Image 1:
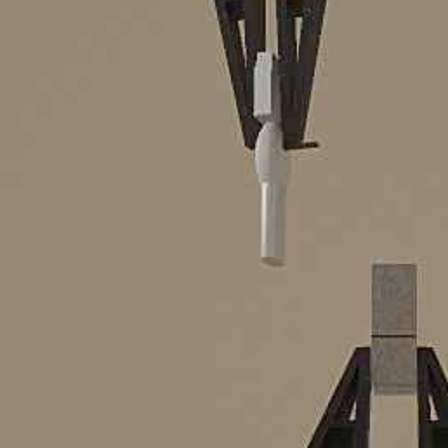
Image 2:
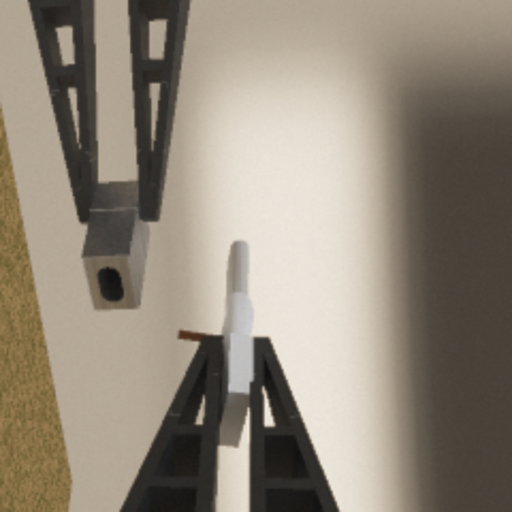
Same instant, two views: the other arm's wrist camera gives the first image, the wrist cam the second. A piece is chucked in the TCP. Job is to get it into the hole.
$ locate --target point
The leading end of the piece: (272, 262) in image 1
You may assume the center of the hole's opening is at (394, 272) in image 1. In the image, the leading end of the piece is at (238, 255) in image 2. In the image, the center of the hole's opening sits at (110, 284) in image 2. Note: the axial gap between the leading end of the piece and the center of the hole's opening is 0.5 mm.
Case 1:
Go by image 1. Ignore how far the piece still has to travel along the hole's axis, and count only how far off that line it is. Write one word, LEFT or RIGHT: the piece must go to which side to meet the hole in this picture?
RIGHT
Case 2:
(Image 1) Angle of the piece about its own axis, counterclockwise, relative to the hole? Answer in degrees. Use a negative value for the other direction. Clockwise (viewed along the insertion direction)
-14
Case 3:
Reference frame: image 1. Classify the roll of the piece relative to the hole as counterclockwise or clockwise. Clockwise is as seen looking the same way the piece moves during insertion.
Clockwise
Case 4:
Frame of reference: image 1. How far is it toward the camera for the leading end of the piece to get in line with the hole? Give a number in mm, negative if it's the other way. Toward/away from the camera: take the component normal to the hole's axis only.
-4
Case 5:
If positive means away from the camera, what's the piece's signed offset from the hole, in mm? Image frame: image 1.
-4 mm
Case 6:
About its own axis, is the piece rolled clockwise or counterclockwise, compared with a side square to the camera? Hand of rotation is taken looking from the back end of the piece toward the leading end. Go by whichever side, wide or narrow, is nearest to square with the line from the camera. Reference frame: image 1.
Clockwise
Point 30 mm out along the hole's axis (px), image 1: (394, 134)
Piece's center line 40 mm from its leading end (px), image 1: (274, 73)
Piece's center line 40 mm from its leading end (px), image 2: (233, 413)
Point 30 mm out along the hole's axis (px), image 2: (91, 400)
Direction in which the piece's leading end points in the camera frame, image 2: [0.03, -0.68, 0.73]
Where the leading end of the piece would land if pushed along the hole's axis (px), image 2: (238, 253)
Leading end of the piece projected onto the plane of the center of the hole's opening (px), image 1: (272, 264)
